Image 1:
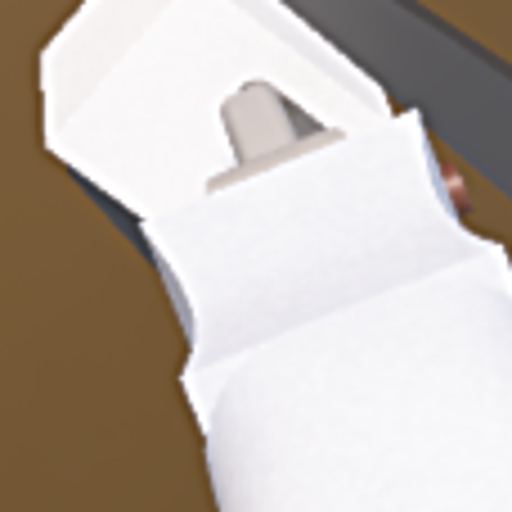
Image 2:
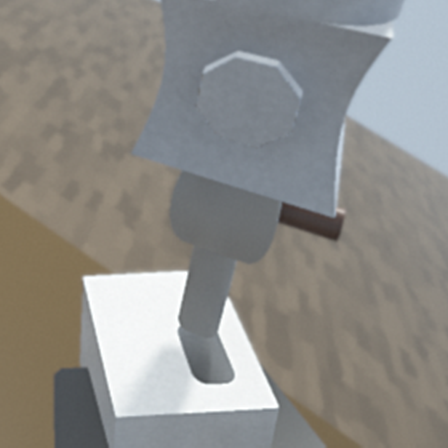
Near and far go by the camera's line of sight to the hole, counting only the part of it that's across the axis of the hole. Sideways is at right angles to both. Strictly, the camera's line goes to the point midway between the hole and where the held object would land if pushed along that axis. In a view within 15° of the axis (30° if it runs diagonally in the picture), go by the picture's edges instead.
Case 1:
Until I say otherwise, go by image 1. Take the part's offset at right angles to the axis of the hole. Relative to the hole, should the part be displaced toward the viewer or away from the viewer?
Away from the viewer

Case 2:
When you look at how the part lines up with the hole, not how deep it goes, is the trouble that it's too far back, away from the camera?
No

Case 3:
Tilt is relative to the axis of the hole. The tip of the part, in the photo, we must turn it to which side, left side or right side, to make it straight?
right

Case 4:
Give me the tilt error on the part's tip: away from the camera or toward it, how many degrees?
Away from the camera, 2°

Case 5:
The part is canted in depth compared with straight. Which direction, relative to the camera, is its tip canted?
Away from the camera

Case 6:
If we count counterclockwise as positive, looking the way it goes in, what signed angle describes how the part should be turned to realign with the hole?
30°

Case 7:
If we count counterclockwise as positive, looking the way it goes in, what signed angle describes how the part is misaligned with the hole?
-30°

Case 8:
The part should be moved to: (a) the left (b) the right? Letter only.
b

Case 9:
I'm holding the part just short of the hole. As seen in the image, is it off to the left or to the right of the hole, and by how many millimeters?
To the left, 1.6 mm

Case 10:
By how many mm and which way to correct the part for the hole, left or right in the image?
1.6 mm right
